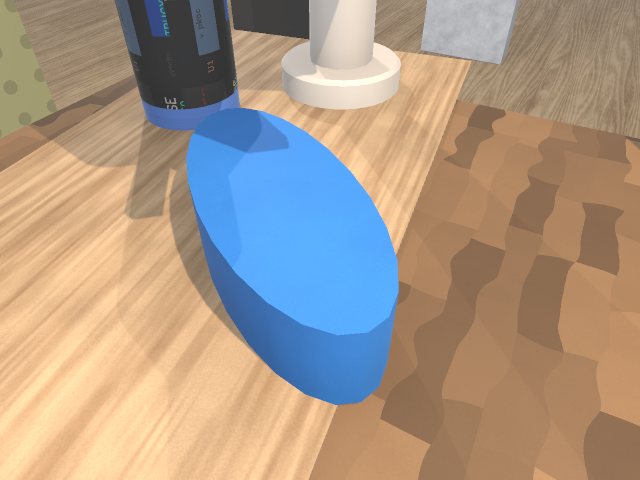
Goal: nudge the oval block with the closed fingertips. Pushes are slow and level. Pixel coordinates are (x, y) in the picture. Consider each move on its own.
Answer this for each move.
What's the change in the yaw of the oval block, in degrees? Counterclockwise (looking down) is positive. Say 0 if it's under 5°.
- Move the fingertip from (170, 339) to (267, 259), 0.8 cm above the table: 0
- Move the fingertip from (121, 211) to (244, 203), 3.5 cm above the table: 0
